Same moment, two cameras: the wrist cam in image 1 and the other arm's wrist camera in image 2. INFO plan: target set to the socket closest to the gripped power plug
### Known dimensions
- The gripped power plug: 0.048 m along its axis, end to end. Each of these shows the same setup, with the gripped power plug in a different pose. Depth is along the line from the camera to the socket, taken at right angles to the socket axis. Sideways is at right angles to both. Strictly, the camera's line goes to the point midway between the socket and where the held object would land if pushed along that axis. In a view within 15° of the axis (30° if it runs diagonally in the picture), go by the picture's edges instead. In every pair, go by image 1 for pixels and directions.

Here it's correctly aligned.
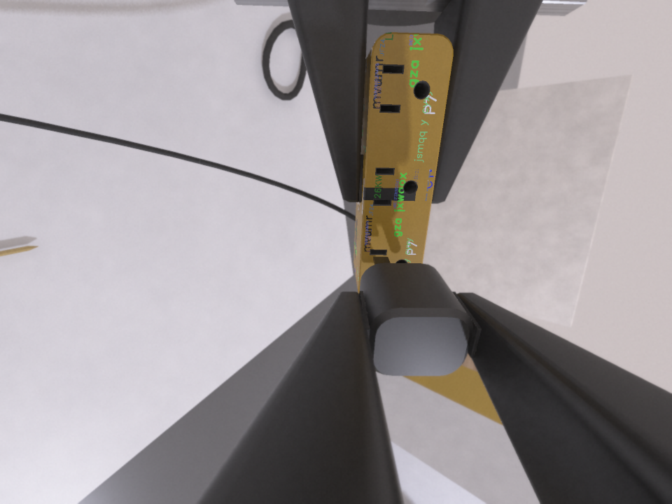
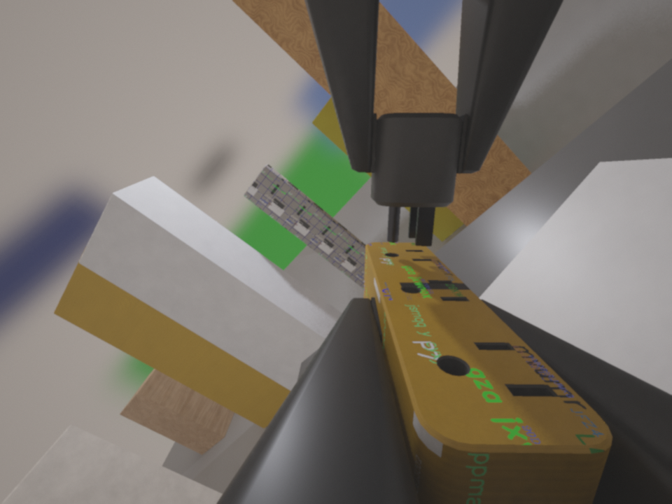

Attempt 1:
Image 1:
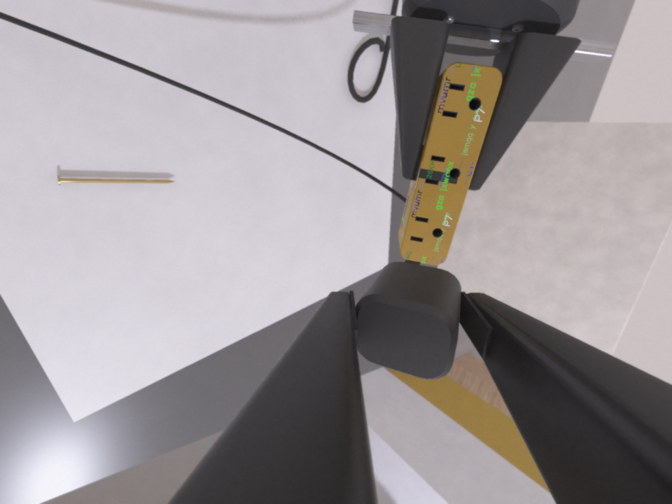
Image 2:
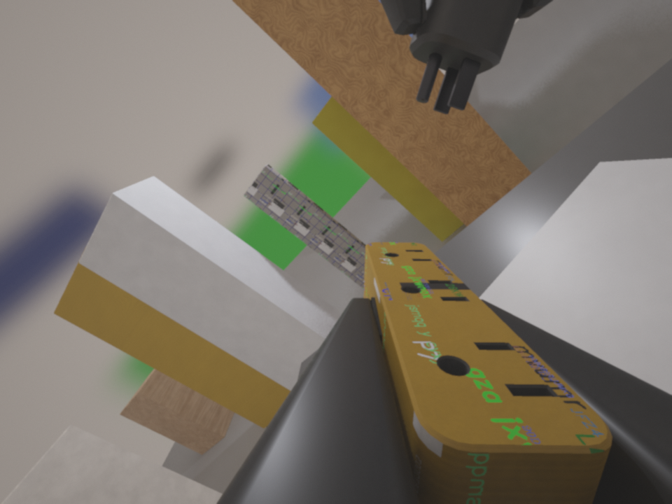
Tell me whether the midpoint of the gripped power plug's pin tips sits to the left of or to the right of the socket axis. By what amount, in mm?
9.0 mm left

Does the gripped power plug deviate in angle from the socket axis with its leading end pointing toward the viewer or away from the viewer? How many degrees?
8° away

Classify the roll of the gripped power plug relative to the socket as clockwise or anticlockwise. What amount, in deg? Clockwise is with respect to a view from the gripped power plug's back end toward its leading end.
7° anticlockwise

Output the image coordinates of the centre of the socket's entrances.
(427, 231)

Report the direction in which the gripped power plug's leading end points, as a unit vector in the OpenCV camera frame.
[0.39, -0.29, 0.87]

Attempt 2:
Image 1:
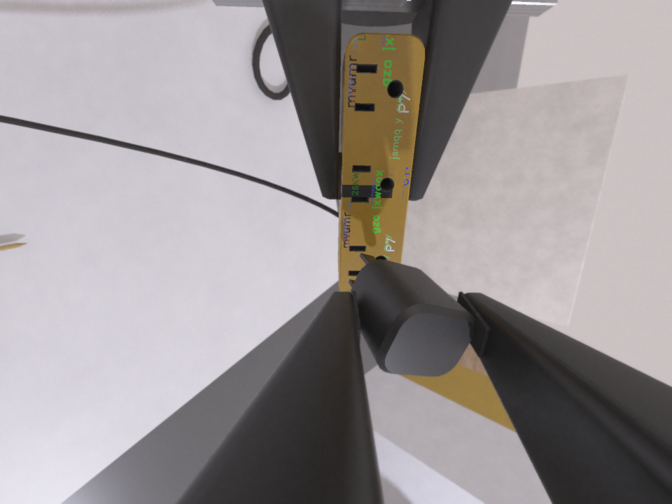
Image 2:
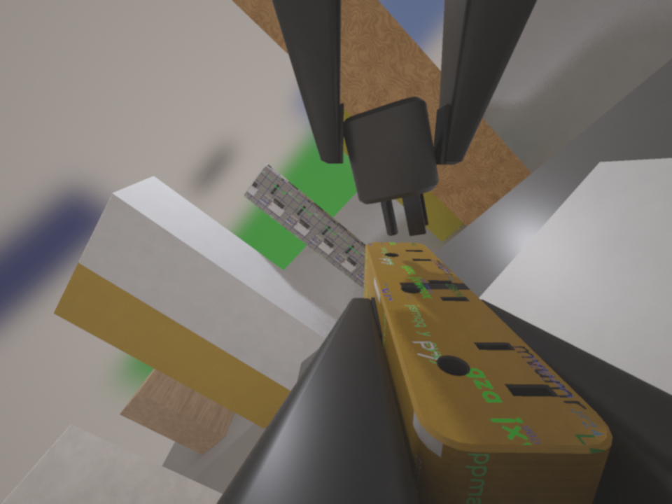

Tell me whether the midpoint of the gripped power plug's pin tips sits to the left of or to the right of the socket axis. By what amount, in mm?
0.2 mm right

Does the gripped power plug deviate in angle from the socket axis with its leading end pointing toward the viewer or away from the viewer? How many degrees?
5° toward

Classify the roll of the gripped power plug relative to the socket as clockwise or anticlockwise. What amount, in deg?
20° clockwise

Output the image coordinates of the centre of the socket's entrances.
(367, 261)

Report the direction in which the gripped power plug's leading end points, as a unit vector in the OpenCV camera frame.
[-0.27, -0.39, 0.88]

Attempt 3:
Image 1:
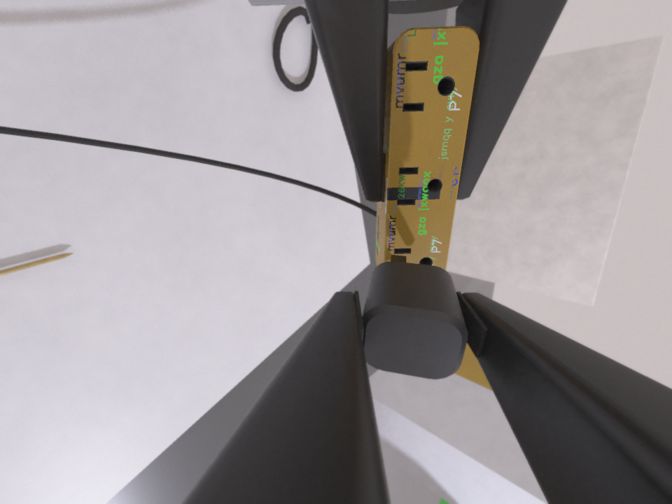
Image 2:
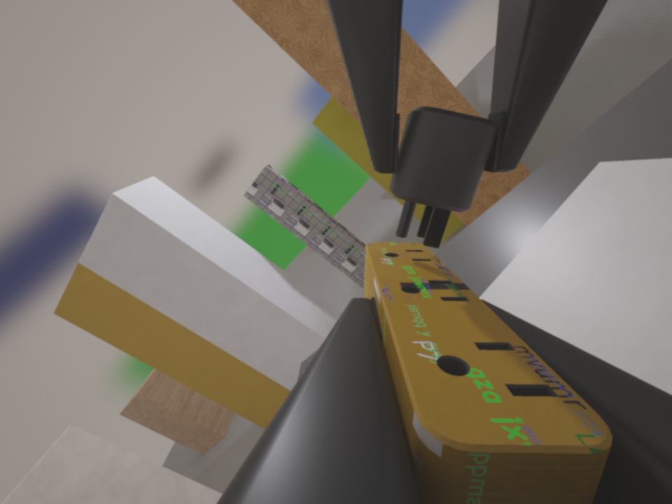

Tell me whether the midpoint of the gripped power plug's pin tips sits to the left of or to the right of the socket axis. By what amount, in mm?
2.9 mm left

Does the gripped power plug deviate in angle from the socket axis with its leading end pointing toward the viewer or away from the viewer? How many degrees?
7° away

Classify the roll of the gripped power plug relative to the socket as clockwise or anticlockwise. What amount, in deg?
3° clockwise

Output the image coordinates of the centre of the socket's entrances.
(412, 263)

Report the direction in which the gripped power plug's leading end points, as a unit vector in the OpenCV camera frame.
[0.20, -0.40, 0.90]
